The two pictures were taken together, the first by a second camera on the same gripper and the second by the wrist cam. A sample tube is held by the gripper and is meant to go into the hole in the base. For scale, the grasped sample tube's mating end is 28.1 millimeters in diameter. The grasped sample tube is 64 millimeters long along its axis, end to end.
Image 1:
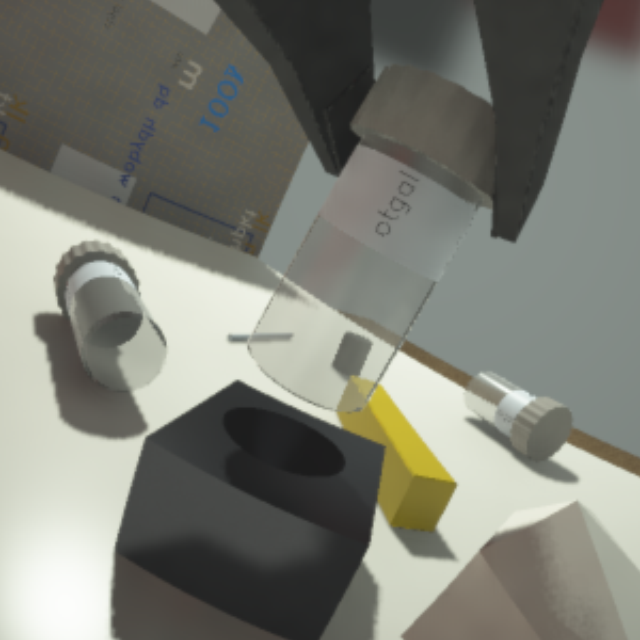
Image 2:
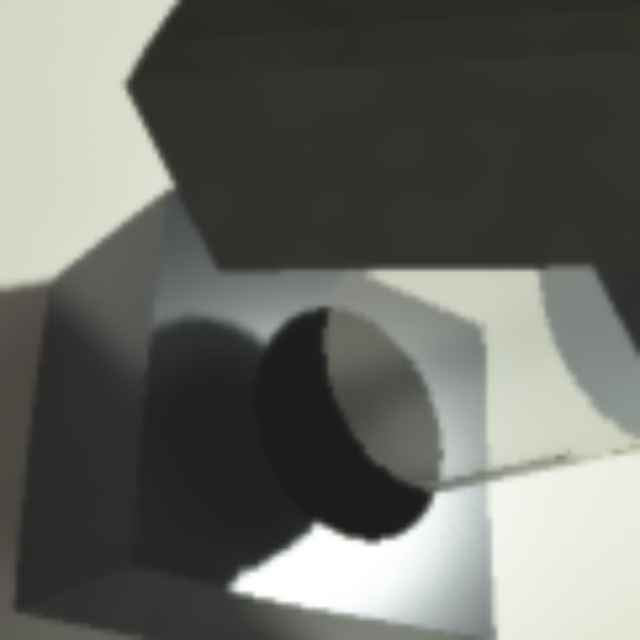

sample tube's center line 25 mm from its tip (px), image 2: x=592, y=310
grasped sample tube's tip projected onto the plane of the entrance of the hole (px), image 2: x=326, y=408

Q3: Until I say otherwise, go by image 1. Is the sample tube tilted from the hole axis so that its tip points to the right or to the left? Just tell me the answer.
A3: left

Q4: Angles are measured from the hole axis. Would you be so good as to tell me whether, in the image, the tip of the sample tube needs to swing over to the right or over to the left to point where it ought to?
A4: It needs to swing 7° over to the right.
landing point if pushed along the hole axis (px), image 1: x=276, y=444
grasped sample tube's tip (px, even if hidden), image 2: x=425, y=363
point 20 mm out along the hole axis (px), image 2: x=467, y=374
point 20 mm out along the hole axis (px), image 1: x=316, y=364
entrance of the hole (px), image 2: x=353, y=423
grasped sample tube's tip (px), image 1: x=304, y=376

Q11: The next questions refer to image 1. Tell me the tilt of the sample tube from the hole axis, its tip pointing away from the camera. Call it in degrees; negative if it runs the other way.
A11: 2
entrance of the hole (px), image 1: x=284, y=440

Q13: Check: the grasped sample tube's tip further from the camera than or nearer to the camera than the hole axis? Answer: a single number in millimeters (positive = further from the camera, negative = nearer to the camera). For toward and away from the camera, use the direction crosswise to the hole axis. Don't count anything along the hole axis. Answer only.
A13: -4.1

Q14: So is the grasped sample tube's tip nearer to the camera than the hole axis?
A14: yes
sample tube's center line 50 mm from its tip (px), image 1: x=422, y=170
